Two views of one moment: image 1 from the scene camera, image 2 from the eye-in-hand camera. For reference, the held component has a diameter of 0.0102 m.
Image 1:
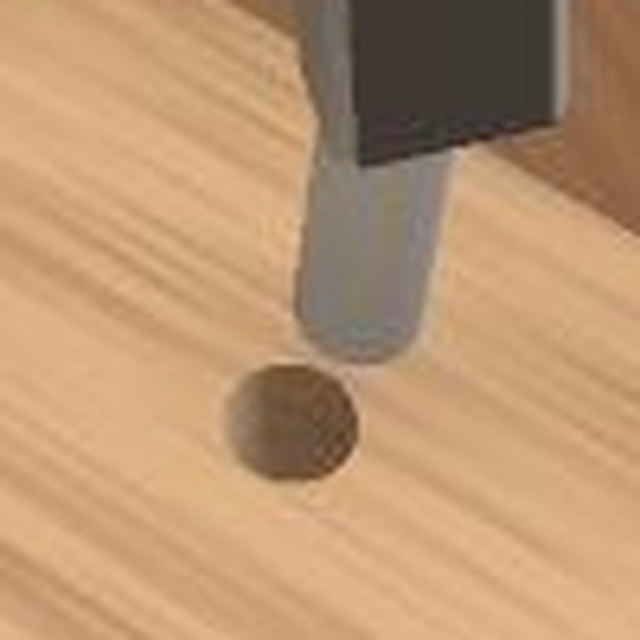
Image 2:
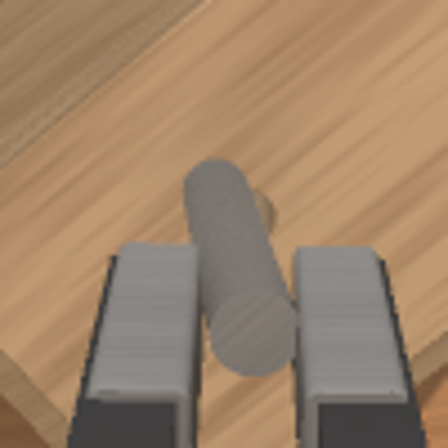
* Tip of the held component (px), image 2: (215, 191)
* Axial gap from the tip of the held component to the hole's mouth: 7 mm
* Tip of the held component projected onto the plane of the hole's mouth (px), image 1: (357, 357)
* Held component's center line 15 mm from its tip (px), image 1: (374, 206)
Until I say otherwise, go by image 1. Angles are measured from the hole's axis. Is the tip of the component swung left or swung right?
It's swung left.
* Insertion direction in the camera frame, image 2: [-0.16, -0.26, 0.95]
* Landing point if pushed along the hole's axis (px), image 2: (215, 177)
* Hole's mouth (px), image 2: (242, 218)
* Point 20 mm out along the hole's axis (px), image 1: (289, 282)
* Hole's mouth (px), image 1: (290, 423)
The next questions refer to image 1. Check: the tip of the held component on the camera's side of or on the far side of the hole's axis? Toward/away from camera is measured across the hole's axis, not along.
Far side
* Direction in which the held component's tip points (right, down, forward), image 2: [-0.22, -0.20, 0.95]
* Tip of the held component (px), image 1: (357, 307)
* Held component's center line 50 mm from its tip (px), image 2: (243, 290)
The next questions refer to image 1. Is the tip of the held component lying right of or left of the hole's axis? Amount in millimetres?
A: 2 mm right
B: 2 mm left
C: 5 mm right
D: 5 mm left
C
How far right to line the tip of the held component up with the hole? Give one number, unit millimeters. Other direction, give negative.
-5
